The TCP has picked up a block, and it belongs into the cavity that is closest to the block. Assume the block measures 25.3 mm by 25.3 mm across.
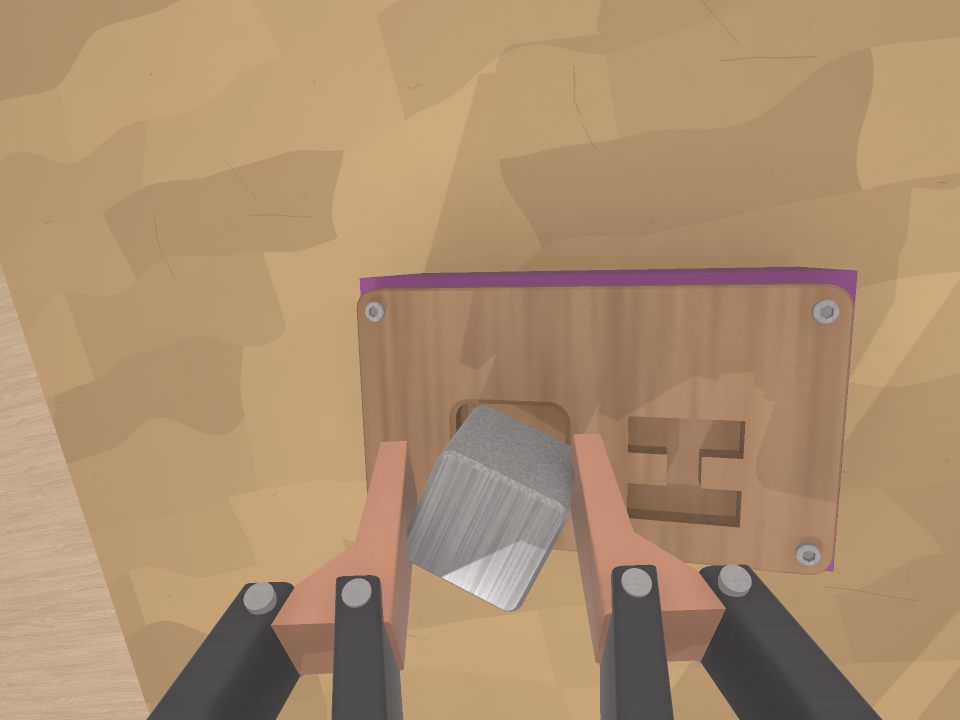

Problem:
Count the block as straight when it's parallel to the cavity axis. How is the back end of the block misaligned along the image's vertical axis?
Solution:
Tilted down
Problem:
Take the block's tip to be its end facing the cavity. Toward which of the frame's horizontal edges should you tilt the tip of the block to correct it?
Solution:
Toward the bottom edge
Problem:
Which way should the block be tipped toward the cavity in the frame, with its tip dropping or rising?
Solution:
dropping
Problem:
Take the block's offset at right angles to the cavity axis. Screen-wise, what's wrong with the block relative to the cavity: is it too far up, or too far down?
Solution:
It's too far up on the screen.
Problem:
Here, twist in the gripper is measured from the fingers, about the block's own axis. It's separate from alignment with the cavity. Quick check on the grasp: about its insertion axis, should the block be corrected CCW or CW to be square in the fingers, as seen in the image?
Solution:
CCW
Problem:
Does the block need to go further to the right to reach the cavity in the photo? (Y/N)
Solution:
N
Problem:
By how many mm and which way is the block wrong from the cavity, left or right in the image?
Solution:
2.0 mm right
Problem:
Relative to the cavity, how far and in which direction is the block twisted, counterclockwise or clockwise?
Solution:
It's twisted 25° clockwise.
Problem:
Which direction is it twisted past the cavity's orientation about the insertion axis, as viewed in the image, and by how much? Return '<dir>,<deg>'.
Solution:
clockwise,25
